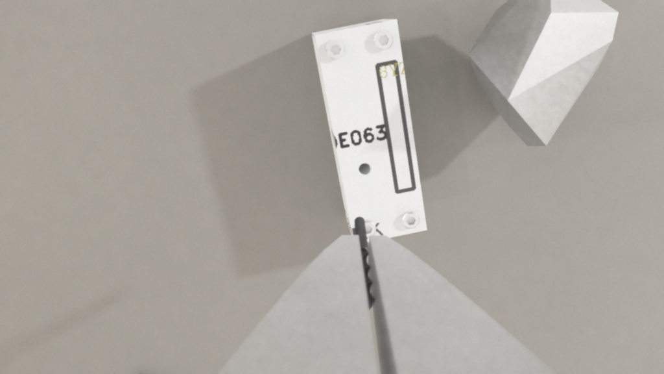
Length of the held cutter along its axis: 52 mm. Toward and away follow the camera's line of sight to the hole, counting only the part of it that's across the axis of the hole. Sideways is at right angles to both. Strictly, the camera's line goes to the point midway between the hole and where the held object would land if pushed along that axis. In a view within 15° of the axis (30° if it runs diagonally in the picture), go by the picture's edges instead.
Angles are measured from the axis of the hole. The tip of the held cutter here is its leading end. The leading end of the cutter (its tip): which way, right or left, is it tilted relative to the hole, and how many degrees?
Right, 5°
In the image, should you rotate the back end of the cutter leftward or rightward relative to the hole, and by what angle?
Rightward, 5°
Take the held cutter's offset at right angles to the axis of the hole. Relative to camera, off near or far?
Far
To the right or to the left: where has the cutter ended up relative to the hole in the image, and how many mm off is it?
To the left, 8.4 mm
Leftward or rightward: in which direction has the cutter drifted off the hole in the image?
Leftward
